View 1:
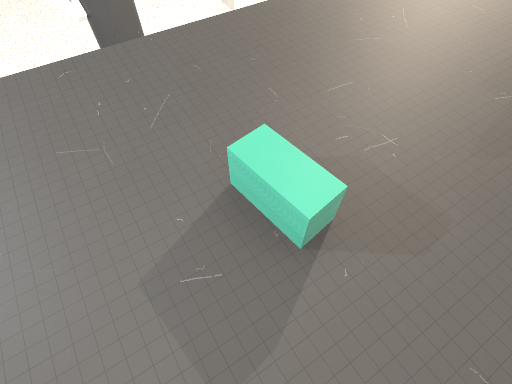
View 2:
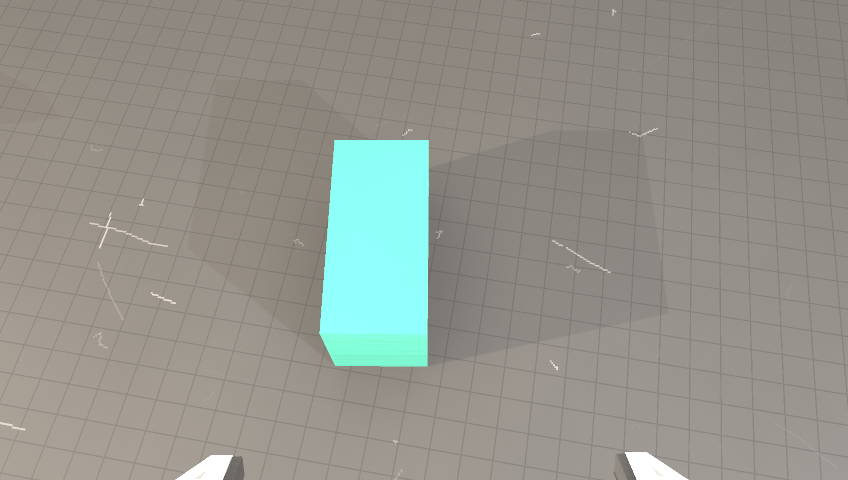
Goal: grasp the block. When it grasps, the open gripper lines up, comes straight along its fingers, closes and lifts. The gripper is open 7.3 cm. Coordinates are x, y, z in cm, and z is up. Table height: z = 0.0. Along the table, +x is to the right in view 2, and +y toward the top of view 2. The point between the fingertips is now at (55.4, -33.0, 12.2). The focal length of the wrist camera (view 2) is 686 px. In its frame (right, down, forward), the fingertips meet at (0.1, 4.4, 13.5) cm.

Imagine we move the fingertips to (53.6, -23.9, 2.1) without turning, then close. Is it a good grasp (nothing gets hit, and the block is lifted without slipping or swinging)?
Yes

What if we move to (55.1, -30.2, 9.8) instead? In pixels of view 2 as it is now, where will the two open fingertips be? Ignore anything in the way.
(271, 358) and (566, 356)

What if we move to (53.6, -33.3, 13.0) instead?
(135, 473) and (527, 471)

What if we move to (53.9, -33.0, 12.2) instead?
(168, 465) and (537, 462)

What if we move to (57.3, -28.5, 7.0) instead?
(368, 325) and (616, 323)
